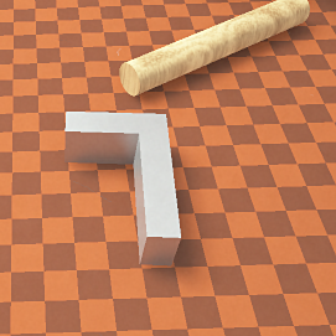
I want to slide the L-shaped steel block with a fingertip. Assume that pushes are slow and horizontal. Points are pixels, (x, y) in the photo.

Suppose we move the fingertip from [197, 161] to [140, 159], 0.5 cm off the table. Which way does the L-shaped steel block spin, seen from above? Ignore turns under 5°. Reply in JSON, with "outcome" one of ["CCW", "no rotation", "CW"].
{"outcome": "CCW"}

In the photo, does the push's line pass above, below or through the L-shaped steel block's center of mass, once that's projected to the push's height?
Above it

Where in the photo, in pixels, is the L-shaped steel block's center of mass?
[135, 169]

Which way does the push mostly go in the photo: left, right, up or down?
left
